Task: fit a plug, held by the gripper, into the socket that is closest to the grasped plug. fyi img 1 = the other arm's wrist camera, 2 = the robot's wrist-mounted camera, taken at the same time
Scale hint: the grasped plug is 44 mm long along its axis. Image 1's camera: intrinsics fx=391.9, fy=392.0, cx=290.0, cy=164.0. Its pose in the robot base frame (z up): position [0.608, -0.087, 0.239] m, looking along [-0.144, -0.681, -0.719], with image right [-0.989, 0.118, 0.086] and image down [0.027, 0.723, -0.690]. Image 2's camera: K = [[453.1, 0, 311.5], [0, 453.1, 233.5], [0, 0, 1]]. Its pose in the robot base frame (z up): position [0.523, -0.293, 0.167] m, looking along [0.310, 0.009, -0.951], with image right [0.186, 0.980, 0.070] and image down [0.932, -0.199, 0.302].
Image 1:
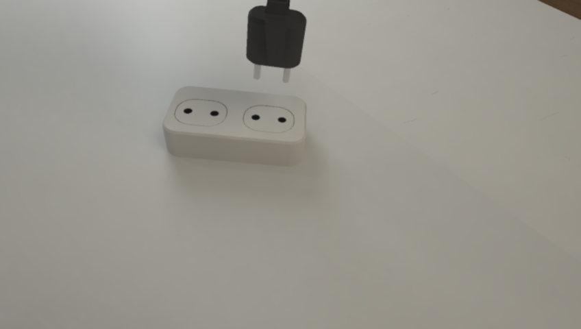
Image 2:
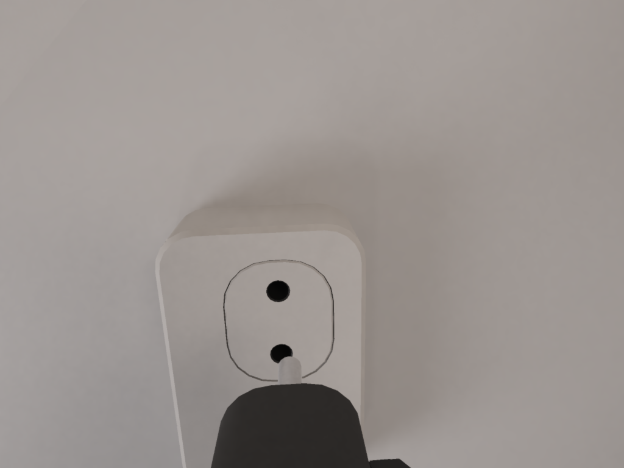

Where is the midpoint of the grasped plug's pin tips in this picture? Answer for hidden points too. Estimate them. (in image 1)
x=271, y=79
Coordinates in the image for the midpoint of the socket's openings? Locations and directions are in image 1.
x=268, y=118
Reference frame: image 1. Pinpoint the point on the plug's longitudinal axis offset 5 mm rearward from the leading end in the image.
x=272, y=73
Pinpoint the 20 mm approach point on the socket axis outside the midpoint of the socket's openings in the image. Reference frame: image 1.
x=270, y=95
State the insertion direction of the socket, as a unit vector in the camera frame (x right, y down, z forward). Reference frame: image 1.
[-0.09, 0.69, 0.72]
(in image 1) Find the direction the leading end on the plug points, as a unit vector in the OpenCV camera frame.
[-0.12, 0.70, 0.70]
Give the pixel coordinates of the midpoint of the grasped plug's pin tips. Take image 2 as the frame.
x=292, y=407
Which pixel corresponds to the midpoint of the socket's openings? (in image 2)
x=279, y=323
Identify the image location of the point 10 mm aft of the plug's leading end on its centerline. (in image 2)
x=292, y=443
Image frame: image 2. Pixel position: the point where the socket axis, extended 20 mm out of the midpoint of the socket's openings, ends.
x=280, y=366
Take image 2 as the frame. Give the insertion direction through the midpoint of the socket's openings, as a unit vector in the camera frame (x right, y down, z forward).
[-0.07, -0.30, 0.95]
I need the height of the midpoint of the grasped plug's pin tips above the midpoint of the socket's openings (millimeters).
34.6 mm
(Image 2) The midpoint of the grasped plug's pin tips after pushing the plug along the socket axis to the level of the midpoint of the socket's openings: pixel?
x=288, y=322
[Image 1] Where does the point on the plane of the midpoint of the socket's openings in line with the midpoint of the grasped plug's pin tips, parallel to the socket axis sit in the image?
x=268, y=120
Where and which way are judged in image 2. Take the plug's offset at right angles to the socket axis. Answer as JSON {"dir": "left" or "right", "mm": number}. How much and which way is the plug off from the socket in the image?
{"dir": "right", "mm": 2.3}
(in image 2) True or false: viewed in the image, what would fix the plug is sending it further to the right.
False
